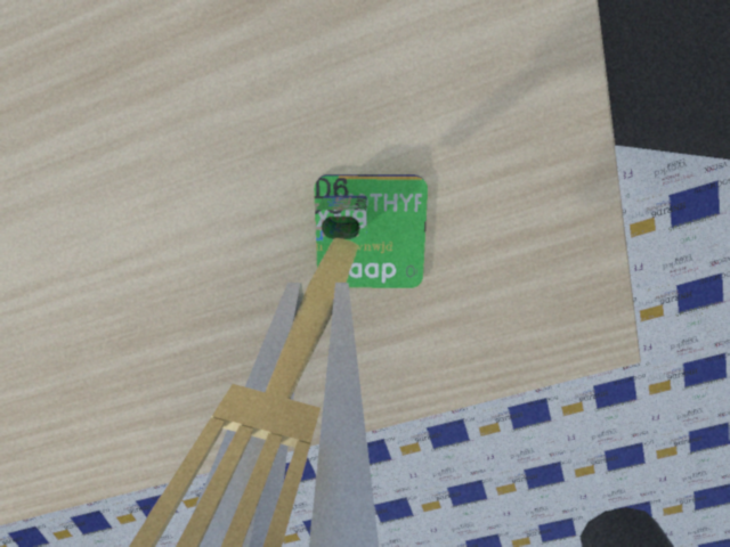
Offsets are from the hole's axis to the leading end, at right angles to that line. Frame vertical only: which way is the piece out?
Toward the bottom
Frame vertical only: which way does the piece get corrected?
Toward the top
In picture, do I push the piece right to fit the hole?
No
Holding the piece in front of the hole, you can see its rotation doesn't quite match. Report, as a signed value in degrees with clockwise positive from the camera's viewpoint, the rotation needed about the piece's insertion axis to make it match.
-15 degrees
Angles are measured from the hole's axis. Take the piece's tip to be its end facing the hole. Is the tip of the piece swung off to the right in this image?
Yes.
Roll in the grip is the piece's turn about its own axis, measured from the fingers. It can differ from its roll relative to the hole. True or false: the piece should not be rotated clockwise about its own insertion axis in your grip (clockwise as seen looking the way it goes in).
True
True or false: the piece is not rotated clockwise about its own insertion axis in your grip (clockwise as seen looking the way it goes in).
False
